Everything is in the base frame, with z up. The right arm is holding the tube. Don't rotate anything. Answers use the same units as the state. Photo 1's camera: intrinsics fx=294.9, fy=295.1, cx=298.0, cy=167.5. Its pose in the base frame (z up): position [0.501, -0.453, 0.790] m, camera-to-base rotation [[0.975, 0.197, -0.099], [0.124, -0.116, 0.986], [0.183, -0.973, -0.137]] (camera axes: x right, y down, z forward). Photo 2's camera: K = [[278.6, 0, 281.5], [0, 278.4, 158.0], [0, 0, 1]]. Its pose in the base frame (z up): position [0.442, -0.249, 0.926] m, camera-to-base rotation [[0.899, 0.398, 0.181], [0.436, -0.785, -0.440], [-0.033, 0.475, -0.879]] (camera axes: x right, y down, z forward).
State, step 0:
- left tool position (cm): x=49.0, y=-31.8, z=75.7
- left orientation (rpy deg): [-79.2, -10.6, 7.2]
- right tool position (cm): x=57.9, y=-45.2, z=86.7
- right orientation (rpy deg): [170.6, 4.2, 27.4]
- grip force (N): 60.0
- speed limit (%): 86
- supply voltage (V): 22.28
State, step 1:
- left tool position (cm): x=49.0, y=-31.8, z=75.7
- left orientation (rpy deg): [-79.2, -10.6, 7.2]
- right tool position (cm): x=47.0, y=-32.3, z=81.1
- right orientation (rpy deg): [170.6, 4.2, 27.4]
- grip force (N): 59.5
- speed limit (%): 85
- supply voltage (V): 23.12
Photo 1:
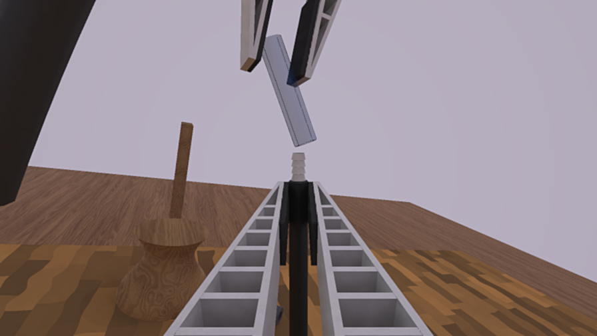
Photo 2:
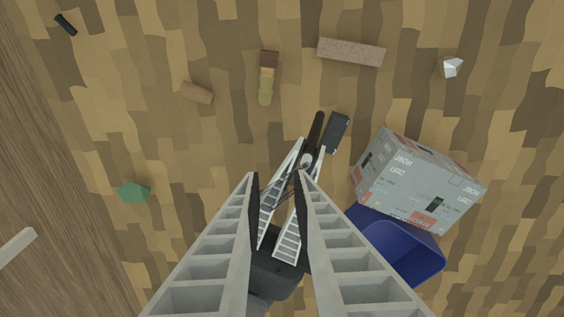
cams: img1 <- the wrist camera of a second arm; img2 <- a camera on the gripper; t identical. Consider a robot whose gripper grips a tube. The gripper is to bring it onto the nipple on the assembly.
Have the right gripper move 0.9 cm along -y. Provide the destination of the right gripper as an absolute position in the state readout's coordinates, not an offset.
x=47.0, y=-33.2, z=81.1
